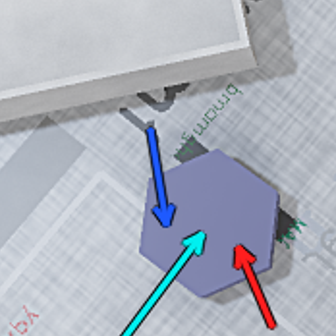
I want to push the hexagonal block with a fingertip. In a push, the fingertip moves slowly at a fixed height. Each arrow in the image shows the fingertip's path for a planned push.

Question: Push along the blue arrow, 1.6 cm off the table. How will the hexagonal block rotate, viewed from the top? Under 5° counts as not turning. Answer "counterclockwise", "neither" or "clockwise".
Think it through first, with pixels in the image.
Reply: The push goes from [150, 130] to [166, 223].
In the image, it goes mostly down.
The center of mass is at [211, 224].
The push's line passes left of the center of mass.
Pushing down, left of the center of mass, turns it counterclockwise.
Answer: counterclockwise
